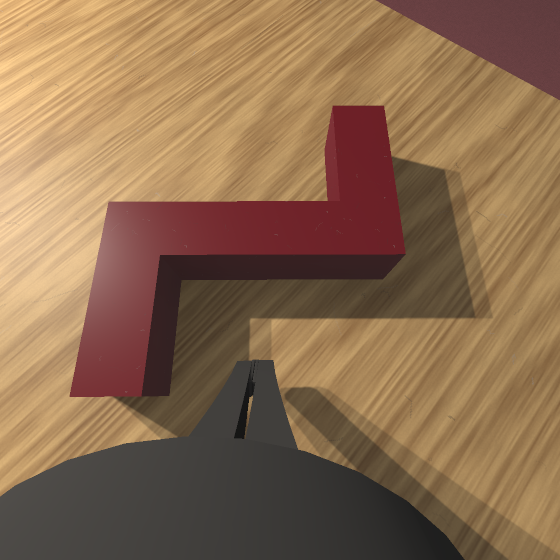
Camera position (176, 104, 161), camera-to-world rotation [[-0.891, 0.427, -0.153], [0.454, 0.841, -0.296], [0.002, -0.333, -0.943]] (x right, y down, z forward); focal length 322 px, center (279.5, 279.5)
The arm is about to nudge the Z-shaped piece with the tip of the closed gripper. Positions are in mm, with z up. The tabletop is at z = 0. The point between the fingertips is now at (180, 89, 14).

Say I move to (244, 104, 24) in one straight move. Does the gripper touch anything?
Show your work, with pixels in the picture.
Path of the gripper's tip: (255, 365) to (115, 479)
Height above the table: 14 mm to 24 mm
Nothing is in the way.
Answer: No.

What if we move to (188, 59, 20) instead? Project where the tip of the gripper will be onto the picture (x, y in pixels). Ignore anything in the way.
(210, 310)
